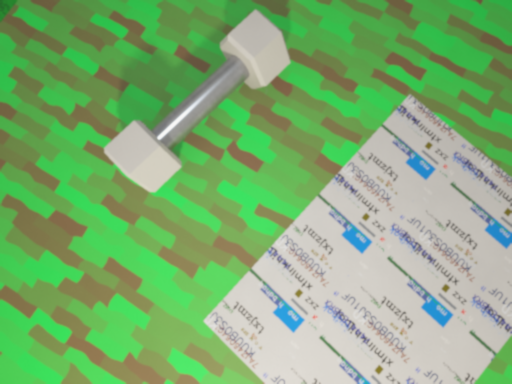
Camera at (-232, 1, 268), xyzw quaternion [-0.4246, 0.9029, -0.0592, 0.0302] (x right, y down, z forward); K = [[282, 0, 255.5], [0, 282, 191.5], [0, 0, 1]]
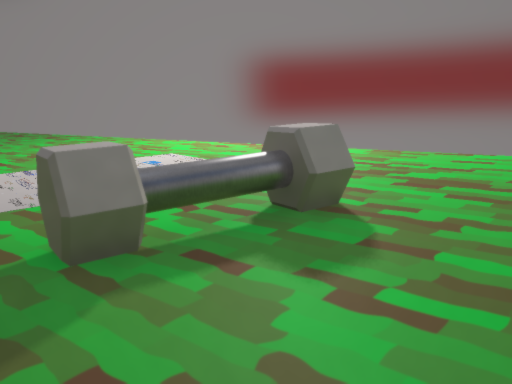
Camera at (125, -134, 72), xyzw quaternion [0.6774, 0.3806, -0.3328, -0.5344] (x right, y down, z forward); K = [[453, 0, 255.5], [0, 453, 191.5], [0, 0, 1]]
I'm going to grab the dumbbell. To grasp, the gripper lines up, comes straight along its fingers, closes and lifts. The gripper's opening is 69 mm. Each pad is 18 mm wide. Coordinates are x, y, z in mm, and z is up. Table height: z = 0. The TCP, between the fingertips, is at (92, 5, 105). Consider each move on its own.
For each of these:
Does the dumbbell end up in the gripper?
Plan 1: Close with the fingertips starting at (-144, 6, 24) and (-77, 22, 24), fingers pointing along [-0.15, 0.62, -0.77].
No
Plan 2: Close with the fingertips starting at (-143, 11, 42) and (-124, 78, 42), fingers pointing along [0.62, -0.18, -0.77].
No
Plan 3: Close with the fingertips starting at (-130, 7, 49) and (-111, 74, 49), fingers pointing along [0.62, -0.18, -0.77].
No
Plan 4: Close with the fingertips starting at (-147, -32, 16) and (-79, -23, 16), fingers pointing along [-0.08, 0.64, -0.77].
Yes
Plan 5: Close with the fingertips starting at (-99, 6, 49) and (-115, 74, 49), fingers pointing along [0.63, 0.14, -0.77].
No
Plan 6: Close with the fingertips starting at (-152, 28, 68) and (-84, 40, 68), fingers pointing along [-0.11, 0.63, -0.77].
No
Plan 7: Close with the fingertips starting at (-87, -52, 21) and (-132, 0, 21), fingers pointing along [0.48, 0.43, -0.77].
No
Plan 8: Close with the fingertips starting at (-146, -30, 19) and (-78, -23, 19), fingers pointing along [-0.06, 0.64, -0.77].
Yes
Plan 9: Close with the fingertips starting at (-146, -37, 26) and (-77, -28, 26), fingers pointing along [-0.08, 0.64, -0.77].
Yes
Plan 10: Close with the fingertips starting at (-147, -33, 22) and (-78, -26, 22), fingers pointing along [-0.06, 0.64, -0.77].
Yes
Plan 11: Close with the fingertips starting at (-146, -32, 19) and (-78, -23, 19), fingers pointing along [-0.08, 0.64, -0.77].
Yes
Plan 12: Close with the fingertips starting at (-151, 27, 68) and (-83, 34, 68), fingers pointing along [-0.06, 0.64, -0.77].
No
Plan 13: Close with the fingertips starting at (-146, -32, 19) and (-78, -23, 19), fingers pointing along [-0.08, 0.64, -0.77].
Yes
